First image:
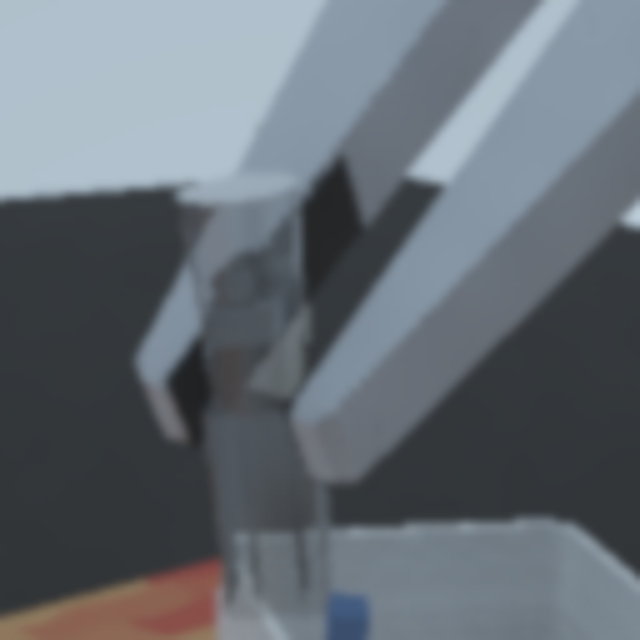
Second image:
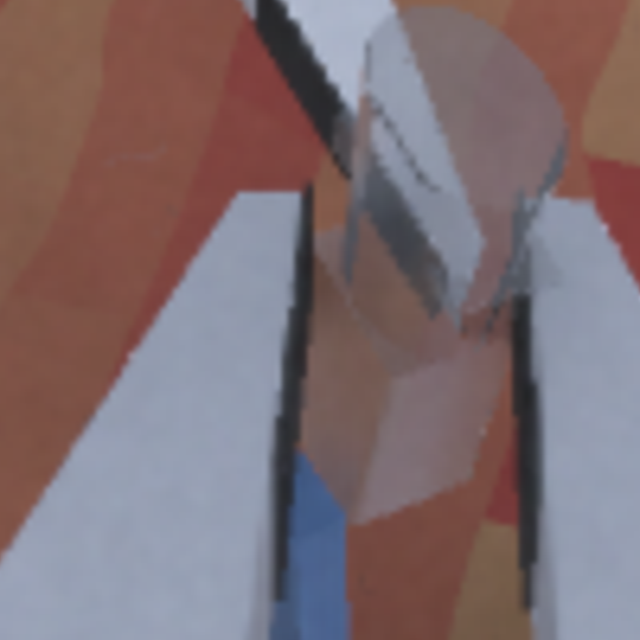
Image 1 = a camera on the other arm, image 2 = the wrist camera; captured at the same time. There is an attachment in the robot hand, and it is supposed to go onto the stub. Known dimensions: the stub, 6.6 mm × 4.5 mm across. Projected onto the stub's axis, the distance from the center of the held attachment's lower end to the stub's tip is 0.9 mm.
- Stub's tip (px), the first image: (348, 604)
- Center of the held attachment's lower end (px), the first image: (282, 596)
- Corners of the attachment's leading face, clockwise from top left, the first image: (241, 577), (334, 571), (326, 616), (227, 621)
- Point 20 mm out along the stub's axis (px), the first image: (360, 424)
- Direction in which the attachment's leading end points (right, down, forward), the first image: [0.09, 0.90, 0.43]
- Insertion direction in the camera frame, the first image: [-0.06, 0.90, 0.43]
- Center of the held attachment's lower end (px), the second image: (373, 439)
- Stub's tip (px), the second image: (298, 496)
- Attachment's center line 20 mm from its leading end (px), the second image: (412, 298)
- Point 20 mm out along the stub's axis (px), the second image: (292, 377)
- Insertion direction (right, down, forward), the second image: [-0.01, 0.64, 0.77]
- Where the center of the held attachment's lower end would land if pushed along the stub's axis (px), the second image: (373, 444)
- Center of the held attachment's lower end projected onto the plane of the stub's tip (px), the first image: (281, 604)

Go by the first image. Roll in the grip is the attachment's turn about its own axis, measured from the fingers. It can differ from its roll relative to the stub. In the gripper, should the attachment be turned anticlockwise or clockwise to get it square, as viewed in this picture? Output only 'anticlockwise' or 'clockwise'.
clockwise

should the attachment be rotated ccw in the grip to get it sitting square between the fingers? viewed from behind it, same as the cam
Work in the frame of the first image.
no

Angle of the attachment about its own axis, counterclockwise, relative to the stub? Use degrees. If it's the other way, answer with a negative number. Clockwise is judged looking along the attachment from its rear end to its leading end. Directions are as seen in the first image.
-5

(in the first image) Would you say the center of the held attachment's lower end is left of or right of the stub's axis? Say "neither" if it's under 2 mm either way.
Left

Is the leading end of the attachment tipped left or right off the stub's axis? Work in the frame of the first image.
Right

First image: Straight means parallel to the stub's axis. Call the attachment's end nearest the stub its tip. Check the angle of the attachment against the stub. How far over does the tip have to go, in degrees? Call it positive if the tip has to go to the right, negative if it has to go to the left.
-8°

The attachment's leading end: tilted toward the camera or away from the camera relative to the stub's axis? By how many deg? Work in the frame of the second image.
4° toward

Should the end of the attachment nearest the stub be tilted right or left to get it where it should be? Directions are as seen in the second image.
right

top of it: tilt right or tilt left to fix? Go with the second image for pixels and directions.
left
